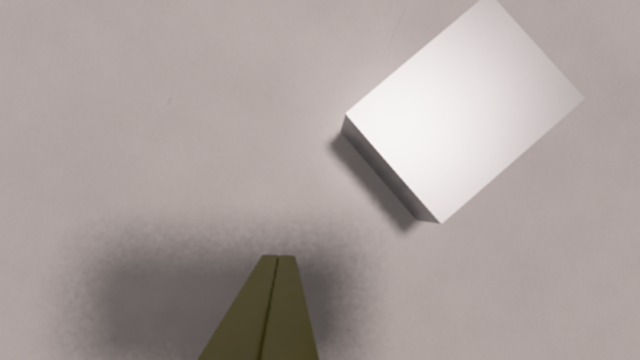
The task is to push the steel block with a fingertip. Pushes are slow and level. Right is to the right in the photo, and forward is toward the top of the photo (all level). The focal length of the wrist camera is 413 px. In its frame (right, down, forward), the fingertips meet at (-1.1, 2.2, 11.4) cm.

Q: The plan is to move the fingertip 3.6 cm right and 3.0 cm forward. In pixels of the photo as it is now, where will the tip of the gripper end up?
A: (408, 150)

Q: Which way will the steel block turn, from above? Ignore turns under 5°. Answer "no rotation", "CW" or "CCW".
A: no rotation

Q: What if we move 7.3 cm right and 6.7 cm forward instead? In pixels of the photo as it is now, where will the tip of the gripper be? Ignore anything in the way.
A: (535, 24)

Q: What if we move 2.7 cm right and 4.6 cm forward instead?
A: (375, 94)
